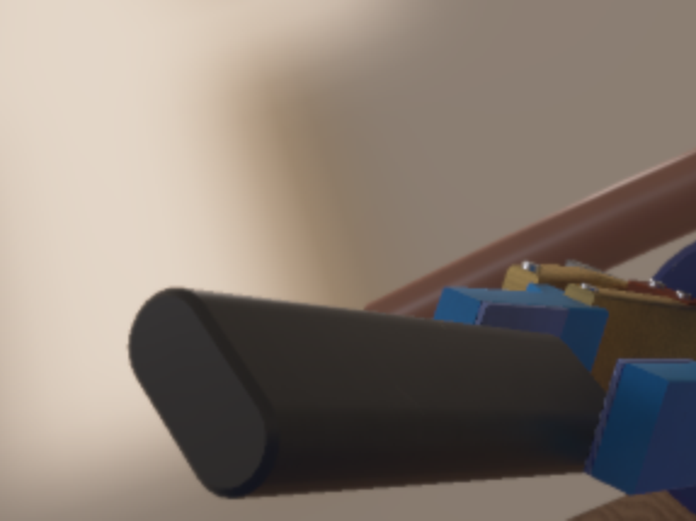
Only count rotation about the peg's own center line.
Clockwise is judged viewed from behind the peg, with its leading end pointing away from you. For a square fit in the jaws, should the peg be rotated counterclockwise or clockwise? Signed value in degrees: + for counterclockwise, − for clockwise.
-27
